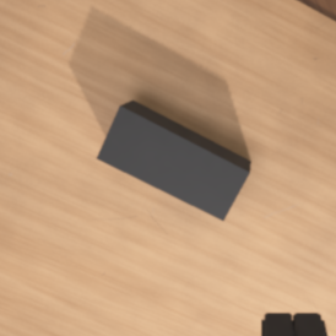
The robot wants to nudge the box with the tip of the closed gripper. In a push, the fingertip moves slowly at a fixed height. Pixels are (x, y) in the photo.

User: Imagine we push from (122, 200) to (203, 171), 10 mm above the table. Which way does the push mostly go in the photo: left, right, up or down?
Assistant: right

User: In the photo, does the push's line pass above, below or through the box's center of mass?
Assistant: Below it

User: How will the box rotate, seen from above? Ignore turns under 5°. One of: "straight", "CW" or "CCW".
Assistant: CCW
